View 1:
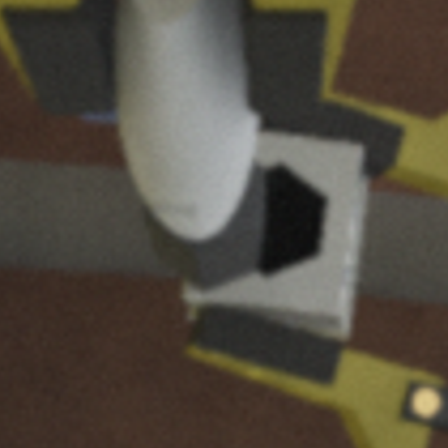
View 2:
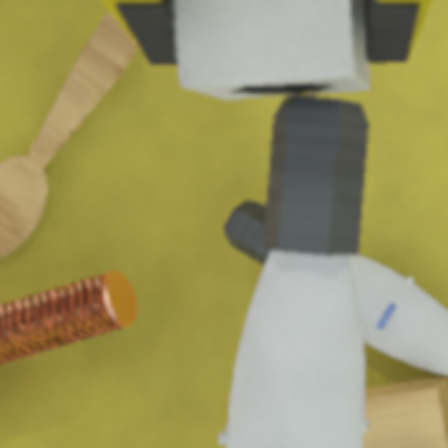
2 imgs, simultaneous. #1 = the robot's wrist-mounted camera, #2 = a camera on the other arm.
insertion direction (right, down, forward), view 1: [-0.09, 0.06, 0.99]
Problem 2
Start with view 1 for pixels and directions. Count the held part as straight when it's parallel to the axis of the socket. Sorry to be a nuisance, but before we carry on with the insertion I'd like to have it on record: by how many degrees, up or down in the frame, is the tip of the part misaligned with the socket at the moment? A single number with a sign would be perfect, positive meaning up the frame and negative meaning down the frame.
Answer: -8.1°
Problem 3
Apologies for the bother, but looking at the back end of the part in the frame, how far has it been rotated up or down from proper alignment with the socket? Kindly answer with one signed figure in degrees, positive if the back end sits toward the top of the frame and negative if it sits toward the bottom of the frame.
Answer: +8.1°
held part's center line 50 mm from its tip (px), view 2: (300, 369)
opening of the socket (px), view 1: (273, 219)
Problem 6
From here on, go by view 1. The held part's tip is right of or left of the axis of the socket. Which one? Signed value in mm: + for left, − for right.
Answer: 9.5
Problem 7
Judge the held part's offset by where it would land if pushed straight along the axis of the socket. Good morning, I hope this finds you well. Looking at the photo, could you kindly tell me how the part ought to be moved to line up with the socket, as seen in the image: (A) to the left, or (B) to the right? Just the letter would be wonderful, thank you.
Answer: B
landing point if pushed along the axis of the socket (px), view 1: (212, 245)
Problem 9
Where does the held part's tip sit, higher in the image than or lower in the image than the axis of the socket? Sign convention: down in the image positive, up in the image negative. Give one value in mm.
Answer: 4.3
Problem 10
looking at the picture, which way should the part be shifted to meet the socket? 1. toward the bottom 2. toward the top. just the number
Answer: 2
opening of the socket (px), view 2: (283, 89)
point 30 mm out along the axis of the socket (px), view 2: (294, 260)
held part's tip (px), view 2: (322, 100)
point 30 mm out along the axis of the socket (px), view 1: (263, 186)
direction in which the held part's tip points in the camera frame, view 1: [-0.13, 0.20, 0.97]
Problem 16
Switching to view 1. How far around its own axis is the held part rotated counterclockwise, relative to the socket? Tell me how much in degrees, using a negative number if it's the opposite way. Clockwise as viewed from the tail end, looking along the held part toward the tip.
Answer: 0.7
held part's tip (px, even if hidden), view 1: (212, 244)
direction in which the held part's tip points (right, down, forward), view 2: [0.09, -1.00, -0.03]
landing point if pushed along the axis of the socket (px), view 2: (322, 91)
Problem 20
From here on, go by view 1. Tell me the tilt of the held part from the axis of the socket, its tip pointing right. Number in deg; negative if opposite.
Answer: -2.3
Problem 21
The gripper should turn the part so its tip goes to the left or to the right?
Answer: So the tip goes to the right.
